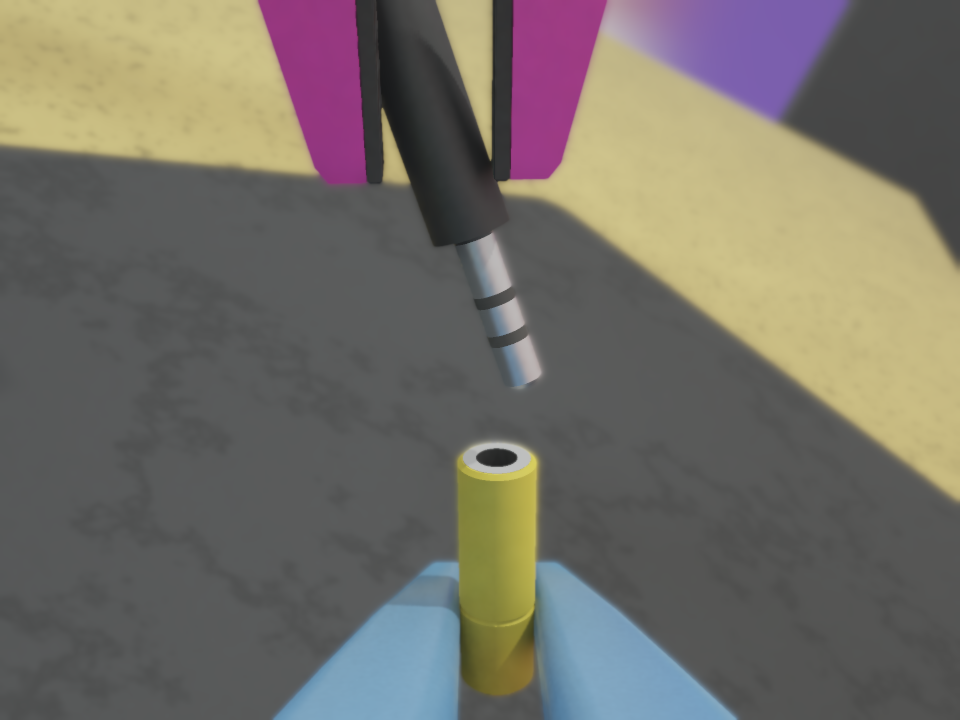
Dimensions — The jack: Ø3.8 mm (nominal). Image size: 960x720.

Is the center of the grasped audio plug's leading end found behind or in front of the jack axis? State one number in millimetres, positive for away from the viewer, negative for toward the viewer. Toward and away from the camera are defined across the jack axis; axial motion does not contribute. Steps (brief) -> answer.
Tip at (524, 383), jack at (496, 458)
Gap along the axis ≈ 7.4 mm
Pushed straight in, it lands at (524, 460)
Its miss has a component of 1.8 px toward the viewer
Scale that way ≈ 5.1 px/mm
Offset = 1.8 / 5.1 = 0.4 mm
Answer: -0.4

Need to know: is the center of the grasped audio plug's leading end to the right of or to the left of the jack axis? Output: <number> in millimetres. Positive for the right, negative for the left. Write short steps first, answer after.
Tip at (524, 383), jack at (496, 458)
Gap along the axis ≈ 7.4 mm
Pushed straight in, it lands at (524, 460)
Its miss has a component of 27.3 px to the right
Scale that way ≈ 11.16 px/mm
Offset = 27.3 / 11.16 = 2.4 mm
Answer: 2.4

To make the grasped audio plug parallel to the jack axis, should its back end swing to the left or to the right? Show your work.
Tip at (524, 383)
30 mm back along its center line: (404, 41)
If it were straight, that would be at (528, 19)
The difference has a component of 125.6 px to the left
At about 12.92 px/mm, that's 125.6 / 12.92 = 9.7 mm
Its back end leans asin(9.7 / 30) = 19° that way, so its tip points to the right
Answer: Right

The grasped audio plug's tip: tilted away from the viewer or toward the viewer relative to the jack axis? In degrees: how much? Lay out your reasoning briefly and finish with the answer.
If it were straight, the grasped audio plug would be seen about 67° from end-on
It's seen about 72° from end-on
Its back end leans 72 - 67 = 5° away from the viewer, so its tip points toward the viewer
Answer: Toward, 5 deg

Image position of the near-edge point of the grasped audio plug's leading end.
(524, 388)

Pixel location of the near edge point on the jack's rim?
(496, 467)

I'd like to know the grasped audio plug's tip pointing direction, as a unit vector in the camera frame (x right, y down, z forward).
[0.33, 0.90, 0.27]

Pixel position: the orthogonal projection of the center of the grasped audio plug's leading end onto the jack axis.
(496, 382)

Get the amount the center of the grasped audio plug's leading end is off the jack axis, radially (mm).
2.5 mm
